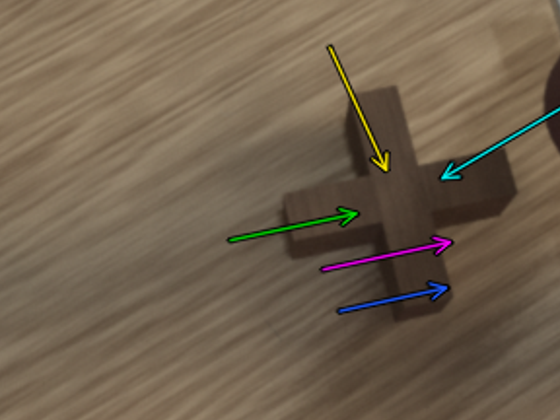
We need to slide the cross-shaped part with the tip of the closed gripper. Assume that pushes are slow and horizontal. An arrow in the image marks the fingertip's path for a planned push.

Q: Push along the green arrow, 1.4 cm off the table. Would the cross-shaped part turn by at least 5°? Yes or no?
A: No
